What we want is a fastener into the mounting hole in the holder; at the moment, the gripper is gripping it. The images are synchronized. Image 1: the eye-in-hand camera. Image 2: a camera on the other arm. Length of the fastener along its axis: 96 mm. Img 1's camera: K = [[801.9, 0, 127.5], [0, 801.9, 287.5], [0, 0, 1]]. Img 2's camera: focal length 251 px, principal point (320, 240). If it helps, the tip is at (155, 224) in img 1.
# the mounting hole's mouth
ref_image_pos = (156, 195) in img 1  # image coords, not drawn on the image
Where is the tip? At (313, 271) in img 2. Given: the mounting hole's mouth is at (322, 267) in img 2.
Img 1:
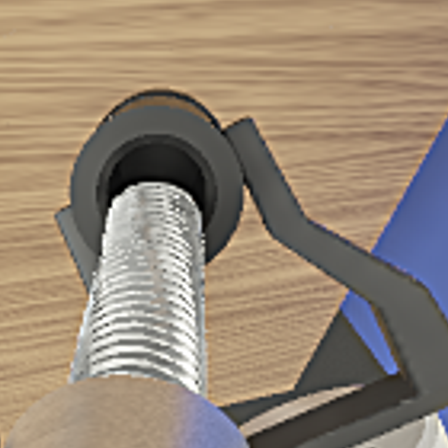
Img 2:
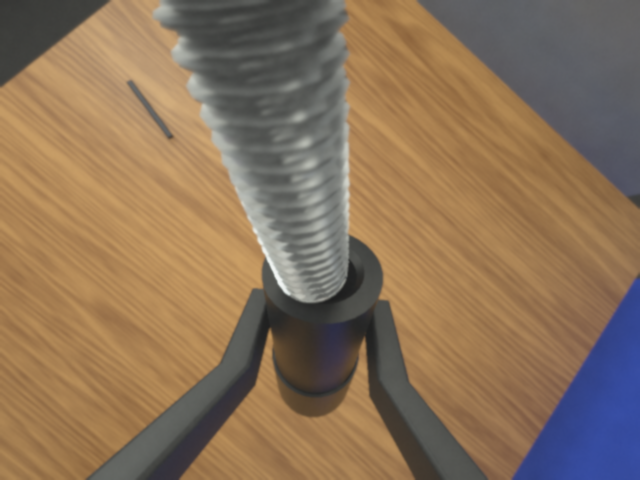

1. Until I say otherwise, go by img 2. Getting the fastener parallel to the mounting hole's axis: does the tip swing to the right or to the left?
left
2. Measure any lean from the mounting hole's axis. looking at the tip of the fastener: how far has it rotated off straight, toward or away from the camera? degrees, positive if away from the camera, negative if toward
+10.6°
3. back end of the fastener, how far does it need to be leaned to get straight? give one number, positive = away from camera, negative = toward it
+10.6°
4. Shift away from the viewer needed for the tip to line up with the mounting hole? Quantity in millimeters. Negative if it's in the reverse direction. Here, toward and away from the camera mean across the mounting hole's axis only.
5
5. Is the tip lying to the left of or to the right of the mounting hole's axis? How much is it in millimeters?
3 mm left
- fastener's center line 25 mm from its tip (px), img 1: (149, 279)
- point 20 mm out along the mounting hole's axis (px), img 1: (155, 211)
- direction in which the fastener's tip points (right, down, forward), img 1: [0.07, -0.47, 0.88]
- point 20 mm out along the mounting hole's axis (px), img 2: (327, 215)
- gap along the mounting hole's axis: 4 mm
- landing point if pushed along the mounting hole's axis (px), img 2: (312, 279)
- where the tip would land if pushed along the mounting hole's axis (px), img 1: (155, 221)
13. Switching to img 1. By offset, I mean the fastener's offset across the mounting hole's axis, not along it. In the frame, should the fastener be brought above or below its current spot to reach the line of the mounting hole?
Above
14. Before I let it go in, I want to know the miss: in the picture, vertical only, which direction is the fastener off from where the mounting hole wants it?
Down
